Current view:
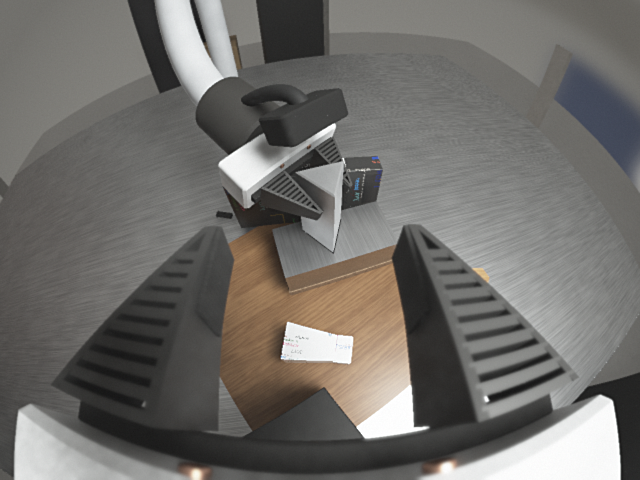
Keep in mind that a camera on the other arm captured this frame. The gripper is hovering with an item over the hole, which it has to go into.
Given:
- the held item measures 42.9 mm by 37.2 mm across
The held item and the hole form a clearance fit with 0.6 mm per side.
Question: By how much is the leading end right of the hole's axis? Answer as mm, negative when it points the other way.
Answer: -0.3

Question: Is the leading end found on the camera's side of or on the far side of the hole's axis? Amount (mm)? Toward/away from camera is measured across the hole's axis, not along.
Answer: Camera's side, 0.1 mm

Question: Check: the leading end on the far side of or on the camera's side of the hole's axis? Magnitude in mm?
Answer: Camera's side, 0.1 mm

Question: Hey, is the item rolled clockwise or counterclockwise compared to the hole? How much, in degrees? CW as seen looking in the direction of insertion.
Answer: 0.0°

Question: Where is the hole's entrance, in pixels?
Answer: [325, 233]

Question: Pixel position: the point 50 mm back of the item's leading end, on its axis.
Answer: [325, 203]

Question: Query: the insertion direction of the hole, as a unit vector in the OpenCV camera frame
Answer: [0.03, 0.53, 0.85]

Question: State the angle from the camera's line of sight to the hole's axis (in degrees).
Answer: 33.5°

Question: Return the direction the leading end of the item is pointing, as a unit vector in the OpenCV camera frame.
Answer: [0.02, 0.53, 0.85]

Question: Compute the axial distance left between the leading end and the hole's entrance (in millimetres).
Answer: 0.2 mm

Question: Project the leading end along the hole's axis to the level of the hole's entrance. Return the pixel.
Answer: [325, 233]

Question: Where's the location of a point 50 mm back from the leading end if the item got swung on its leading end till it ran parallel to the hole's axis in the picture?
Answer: [324, 203]

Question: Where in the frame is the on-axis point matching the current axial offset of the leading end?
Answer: [325, 233]
